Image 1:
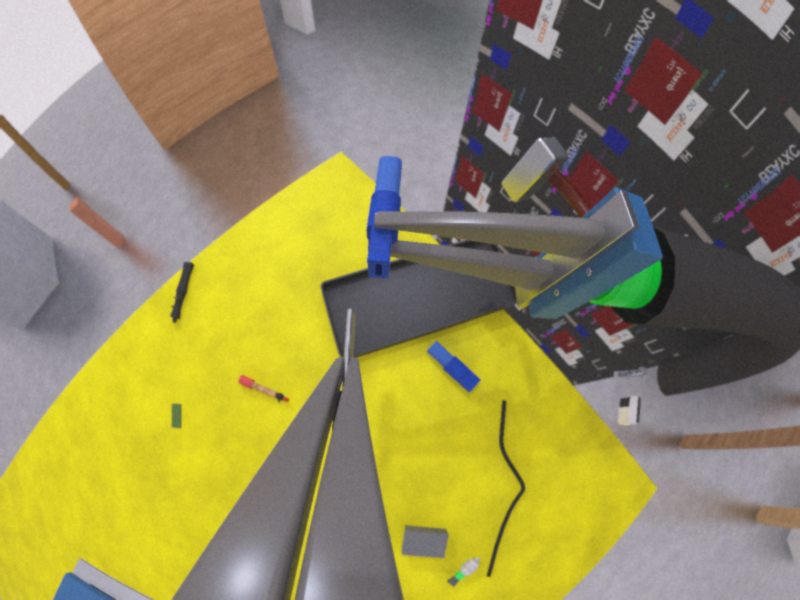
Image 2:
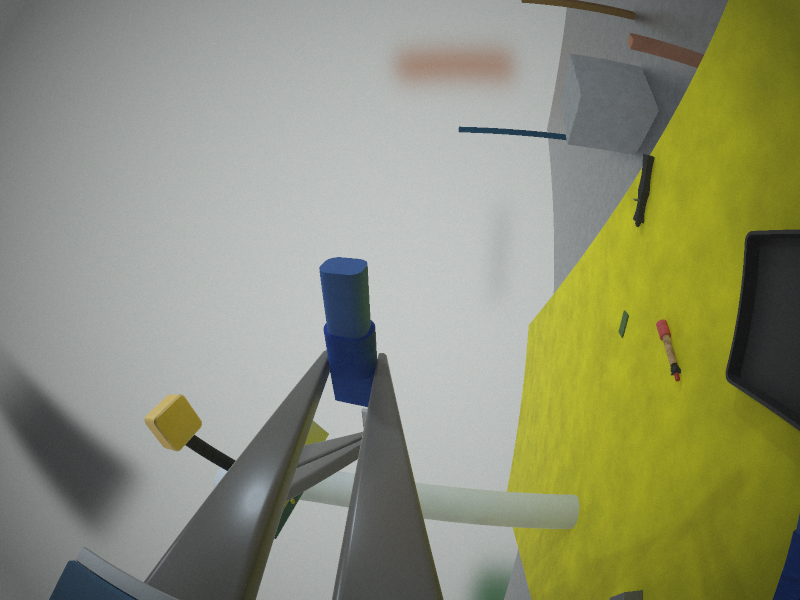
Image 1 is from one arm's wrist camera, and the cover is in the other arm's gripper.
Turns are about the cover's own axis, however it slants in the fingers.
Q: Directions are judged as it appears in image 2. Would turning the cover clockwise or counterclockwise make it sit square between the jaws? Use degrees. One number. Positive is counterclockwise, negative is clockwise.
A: 10
